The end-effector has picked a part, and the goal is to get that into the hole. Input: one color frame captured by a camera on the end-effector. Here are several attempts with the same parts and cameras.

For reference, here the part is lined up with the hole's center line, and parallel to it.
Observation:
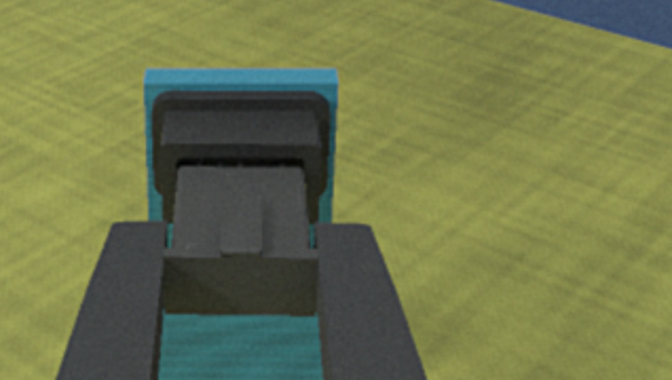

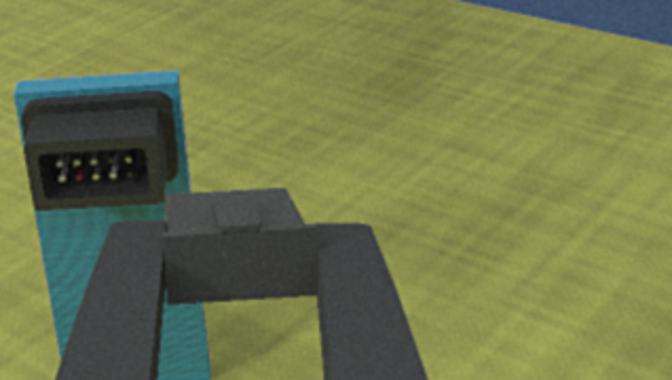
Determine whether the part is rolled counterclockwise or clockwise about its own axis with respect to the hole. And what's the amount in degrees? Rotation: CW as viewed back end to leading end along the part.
3 degrees clockwise
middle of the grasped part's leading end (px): (227, 218)

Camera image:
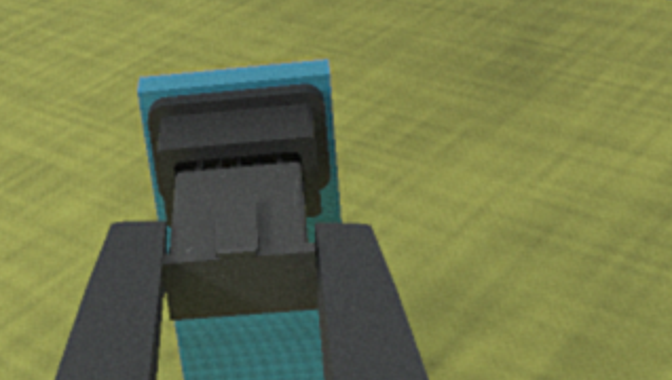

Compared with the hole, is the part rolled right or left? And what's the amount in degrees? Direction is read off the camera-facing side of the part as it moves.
0 degrees
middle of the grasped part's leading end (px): (240, 191)

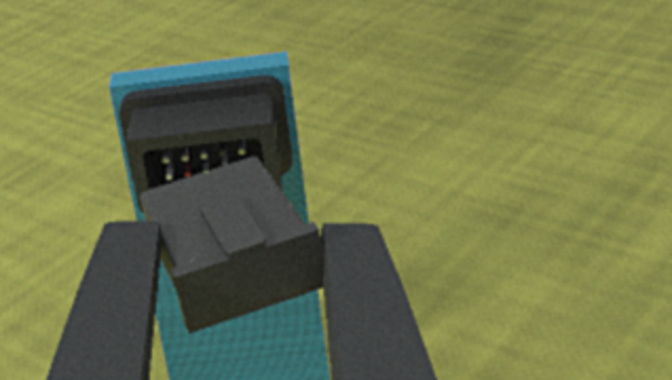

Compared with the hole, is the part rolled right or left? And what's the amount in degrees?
3 degrees left
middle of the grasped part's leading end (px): (204, 198)

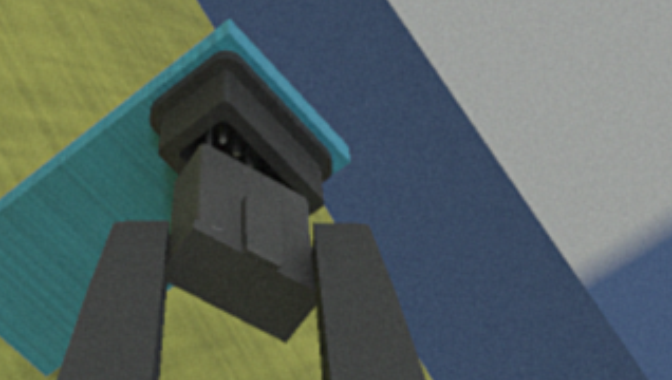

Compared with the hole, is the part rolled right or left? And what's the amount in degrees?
18 degrees left
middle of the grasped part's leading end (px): (240, 191)

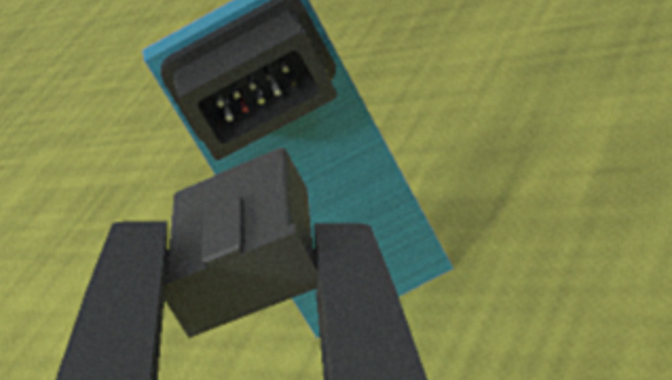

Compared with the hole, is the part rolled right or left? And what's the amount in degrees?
1 degree right
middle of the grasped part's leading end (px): (240, 191)

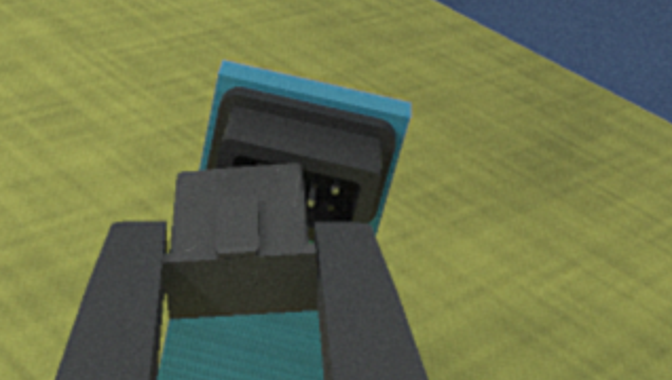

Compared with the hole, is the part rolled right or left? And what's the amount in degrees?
15 degrees left
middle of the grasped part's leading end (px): (240, 191)

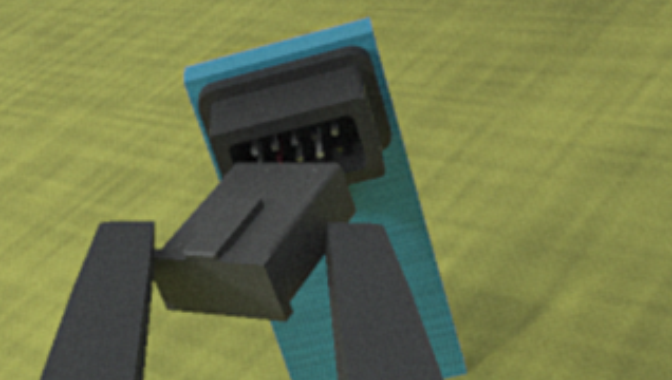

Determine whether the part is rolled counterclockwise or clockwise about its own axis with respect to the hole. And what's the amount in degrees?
3 degrees counterclockwise
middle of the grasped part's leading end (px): (295, 186)
